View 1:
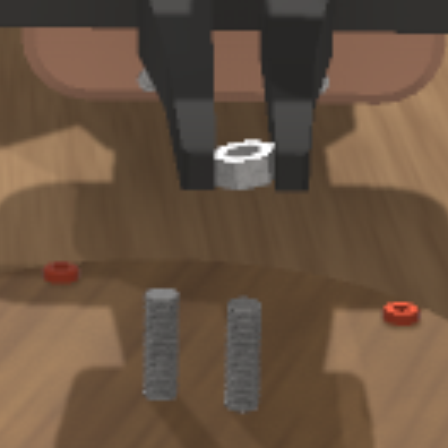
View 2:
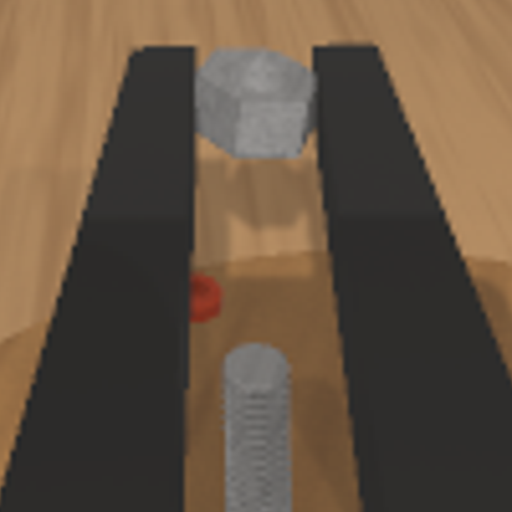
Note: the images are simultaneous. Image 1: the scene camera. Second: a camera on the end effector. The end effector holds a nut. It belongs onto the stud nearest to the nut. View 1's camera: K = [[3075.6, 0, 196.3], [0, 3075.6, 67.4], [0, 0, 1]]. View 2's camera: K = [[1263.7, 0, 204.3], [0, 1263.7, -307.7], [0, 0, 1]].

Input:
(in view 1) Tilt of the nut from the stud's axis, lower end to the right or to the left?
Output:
right

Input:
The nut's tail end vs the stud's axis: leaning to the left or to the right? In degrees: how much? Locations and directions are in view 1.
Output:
9 degrees left
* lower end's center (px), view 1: (247, 180)
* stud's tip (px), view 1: (244, 303)
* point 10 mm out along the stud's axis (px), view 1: (245, 247)
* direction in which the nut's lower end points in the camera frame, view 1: [0.13, 0.95, 0.28]
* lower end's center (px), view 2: (251, 130)
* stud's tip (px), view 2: (255, 364)
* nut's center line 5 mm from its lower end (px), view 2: (259, 75)
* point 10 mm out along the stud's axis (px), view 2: (253, 258)
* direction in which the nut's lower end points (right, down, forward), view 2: [-0.13, 0.98, 0.15]
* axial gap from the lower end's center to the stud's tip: 21.8 mm
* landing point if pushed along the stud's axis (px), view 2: (255, 364)
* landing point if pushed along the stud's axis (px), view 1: (244, 303)
